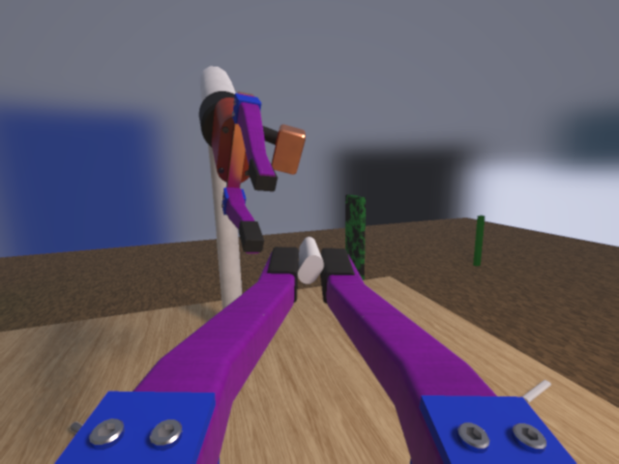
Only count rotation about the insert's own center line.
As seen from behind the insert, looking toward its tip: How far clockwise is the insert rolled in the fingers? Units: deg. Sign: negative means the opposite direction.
+31
